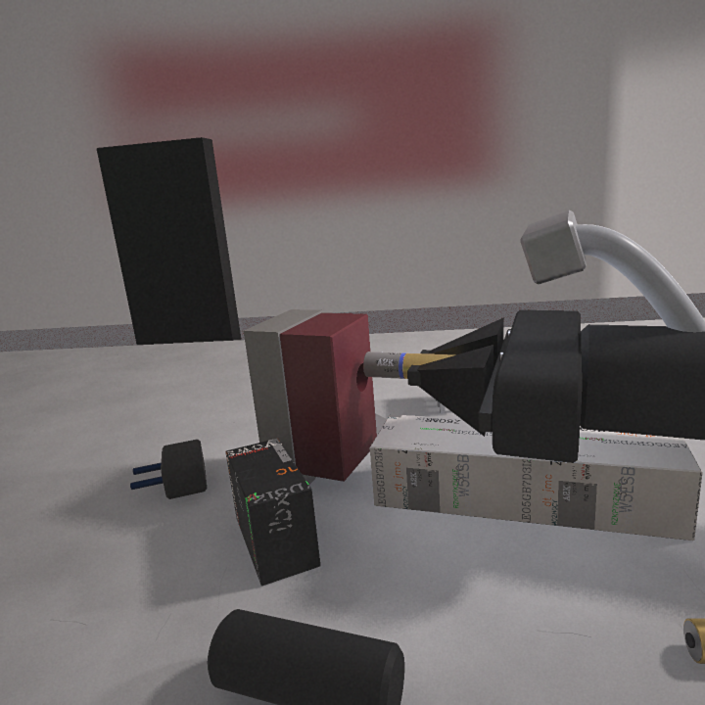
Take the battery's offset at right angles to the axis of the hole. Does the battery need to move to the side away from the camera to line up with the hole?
Yes
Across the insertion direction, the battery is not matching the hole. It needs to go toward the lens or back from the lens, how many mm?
Back from the lens, 7 mm.
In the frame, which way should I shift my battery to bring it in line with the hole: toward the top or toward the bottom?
bottom
